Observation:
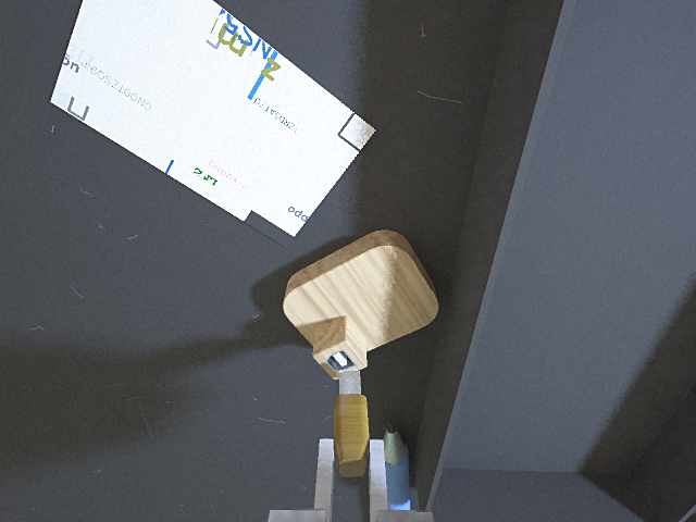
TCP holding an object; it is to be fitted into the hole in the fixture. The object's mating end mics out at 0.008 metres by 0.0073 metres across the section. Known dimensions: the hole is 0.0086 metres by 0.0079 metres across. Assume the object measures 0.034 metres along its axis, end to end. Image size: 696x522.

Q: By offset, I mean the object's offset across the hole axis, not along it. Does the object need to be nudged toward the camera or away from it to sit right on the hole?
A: Toward it

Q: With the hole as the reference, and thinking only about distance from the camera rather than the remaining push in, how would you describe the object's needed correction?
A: Closer to the camera

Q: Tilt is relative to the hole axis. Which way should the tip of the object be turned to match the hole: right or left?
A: Right

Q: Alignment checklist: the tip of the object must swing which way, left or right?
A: right

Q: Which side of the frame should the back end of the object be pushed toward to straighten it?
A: Left

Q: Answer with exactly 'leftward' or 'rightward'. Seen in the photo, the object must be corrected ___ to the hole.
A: leftward

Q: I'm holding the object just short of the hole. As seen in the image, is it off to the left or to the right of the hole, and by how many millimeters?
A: To the right, 3.7 mm

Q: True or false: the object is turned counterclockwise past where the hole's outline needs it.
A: False
